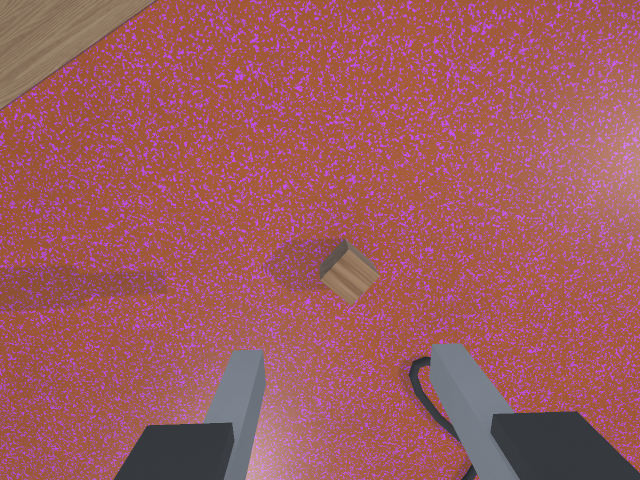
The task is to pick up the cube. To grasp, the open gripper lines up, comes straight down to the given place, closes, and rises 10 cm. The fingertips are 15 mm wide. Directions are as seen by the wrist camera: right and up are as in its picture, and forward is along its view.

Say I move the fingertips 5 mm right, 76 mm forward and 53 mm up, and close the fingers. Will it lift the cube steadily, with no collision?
No

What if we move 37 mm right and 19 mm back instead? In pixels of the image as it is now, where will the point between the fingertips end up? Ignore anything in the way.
(467, 387)

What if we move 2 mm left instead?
(342, 364)
